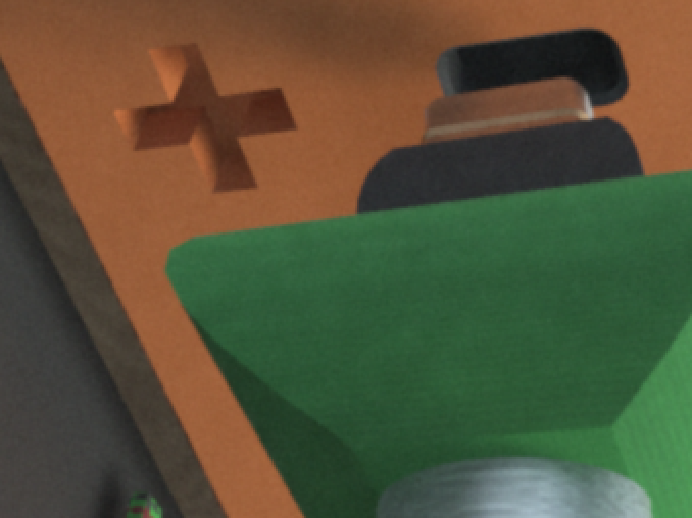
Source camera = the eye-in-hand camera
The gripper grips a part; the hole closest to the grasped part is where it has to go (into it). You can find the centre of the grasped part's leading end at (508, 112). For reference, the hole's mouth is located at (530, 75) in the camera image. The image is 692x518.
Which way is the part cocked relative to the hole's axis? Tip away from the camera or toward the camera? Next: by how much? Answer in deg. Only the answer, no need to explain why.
Toward, 5 degrees
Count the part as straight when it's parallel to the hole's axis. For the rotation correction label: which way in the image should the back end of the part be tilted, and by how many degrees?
Left, 4°
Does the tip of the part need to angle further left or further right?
Further right
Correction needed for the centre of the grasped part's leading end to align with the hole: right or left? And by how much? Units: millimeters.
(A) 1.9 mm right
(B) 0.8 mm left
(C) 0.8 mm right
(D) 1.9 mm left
A
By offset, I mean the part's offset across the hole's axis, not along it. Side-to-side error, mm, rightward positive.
-1.9 mm
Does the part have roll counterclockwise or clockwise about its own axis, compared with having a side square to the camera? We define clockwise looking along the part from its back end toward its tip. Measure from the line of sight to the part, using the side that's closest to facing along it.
Counterclockwise
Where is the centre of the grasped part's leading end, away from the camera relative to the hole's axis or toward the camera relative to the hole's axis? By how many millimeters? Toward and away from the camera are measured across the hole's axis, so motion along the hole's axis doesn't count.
Away, 0.8 mm
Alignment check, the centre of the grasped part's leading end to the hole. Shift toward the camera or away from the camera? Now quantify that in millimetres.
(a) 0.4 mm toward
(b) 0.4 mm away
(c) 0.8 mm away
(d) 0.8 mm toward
d
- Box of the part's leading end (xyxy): [424, 75, 594, 146]
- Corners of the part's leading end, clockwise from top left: (424, 99), (577, 75), (594, 124), (443, 146)
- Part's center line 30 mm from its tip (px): (510, 381)
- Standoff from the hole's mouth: 5.1 mm
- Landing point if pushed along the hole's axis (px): (511, 79)
